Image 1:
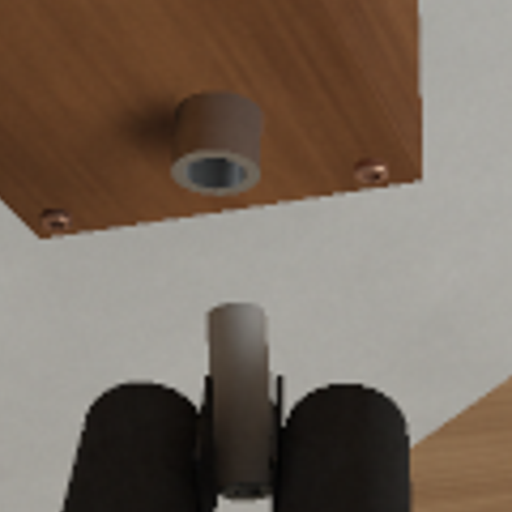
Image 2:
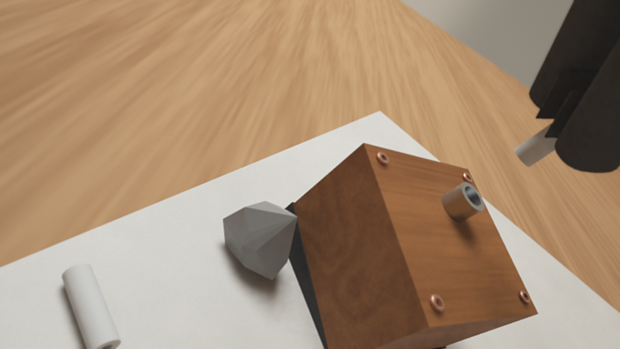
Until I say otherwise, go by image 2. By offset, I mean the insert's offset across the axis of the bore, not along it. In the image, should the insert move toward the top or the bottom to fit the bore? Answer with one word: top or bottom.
bottom
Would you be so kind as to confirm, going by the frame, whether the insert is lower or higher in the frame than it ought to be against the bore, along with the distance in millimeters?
Higher, 2.2 mm
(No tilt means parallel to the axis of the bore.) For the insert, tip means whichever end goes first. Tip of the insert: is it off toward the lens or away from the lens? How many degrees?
Toward the lens, 5°
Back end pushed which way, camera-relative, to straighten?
Toward the camera.
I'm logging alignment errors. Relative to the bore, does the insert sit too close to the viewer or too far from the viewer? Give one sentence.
It sits too far from the viewer.
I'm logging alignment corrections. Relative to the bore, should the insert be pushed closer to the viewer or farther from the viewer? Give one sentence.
It should be pushed closer to the viewer.
